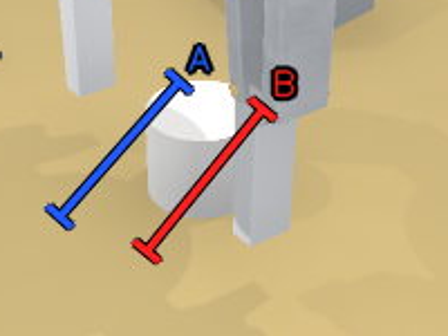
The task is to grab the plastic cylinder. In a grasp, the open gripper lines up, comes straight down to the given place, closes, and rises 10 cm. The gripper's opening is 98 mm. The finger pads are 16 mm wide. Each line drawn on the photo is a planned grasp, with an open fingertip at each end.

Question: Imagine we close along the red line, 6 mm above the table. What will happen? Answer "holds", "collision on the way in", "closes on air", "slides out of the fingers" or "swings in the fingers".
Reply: holds
